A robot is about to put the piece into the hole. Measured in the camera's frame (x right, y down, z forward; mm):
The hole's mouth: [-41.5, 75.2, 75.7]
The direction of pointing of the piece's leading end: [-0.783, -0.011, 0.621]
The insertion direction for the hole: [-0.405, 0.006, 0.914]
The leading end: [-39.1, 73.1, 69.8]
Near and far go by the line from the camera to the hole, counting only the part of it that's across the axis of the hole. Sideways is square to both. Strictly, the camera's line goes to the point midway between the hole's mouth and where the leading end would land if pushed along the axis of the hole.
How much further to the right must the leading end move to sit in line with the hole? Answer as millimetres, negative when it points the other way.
0
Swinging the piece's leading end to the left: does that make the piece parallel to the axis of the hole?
No
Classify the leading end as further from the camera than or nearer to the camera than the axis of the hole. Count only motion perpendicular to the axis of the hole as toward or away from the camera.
Nearer
